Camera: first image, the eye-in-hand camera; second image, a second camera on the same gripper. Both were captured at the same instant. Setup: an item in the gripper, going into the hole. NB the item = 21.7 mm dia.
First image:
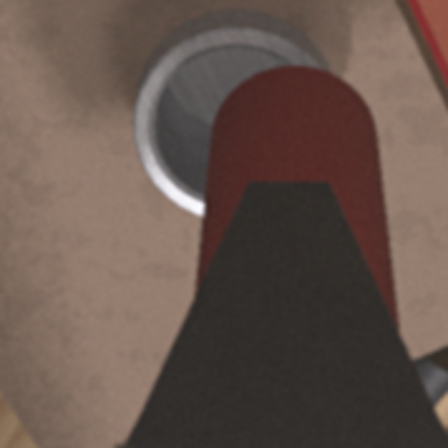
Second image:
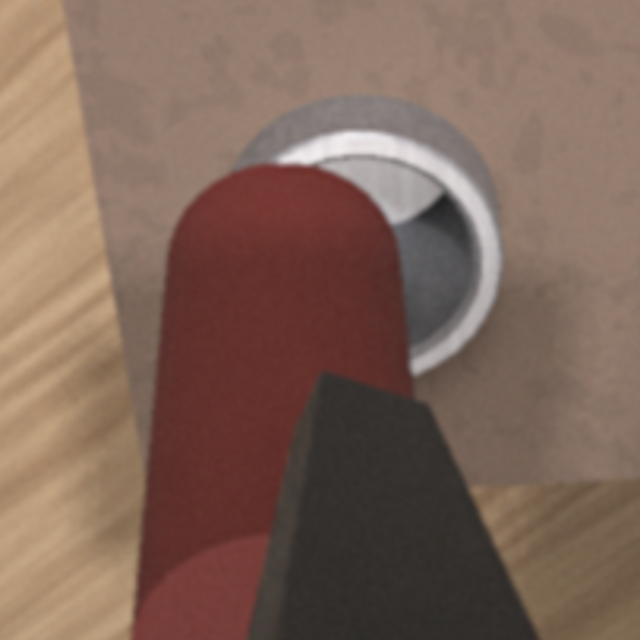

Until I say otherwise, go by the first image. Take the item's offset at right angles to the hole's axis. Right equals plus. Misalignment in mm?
7.4 mm
